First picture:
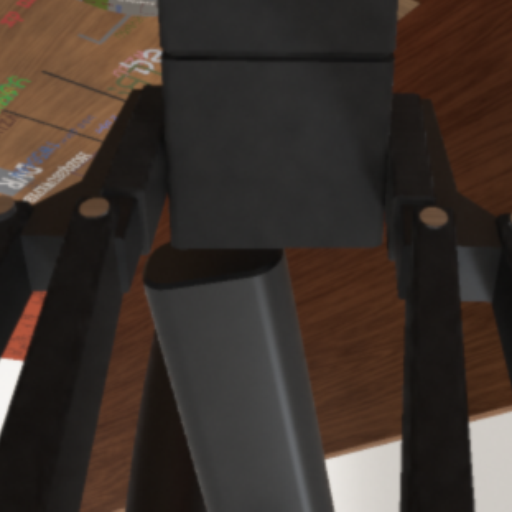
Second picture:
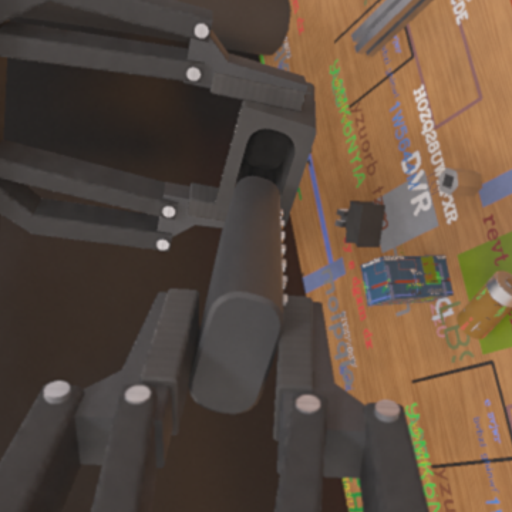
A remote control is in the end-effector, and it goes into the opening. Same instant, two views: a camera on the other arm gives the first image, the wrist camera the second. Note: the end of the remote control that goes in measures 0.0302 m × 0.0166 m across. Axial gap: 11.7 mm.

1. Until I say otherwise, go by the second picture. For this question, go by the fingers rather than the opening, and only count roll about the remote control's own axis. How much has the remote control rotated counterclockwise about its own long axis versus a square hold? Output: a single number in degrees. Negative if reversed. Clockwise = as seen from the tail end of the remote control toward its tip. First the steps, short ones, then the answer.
Across its tip, its midline runs from [230, 210] to [270, 222]
Square in the fingers, that would run from [230, 215] to [270, 217]
So it's rolled about 14° clockwise
So: -14
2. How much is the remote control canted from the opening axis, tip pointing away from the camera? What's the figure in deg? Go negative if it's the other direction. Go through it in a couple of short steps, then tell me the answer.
Tip at [250, 216]
50 mm back along its center line: [245, 266]
If it were straight, that would be at [238, 290]
The difference has a component of 23.4 px toward the camera
At about 2.88 px/mm, that's 23.4 / 2.88 = 8.1 mm
Its tail end leans asin(8.1 / 50) = 9° that way, so its tip points away from the camera
So: 9
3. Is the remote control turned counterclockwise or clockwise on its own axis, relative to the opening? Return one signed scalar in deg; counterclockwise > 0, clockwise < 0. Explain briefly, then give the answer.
Across its tip, its midline runs from [230, 210] to [270, 222]
Matched to the opening, that would run from [230, 210] to [270, 221]
So it's rolled about 1° clockwise
So: -1
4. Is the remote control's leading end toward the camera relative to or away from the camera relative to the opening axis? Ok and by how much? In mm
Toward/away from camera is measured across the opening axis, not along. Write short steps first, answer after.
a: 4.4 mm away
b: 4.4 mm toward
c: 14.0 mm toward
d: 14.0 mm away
The second picture: tip at [250, 216], opening at [264, 169]
The first picture: tip at [212, 254], opening at [279, 206]
Let g be the gap along the axis, d the offset away from the second picture's camera, and s the offset to the right in the second picture
s ≈ -2.6 mm
In the second picture it looks 17.3 mm out along the axis: 0.38 g + 0.92 d + 0.01 s = 17.3
In the first picture it looks 9.8 mm out along the axis: 0.82 g - 0.09 d - 0.56 s = 9.8
Solving: g = 11.7 mm, d = 14.0 mm
So: d
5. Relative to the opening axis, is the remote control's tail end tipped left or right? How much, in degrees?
Right, 1°
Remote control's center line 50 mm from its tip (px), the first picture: [252, 424]
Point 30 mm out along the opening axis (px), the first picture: [278, 318]
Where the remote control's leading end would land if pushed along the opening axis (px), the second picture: [252, 202]
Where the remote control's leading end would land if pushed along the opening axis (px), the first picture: [211, 208]
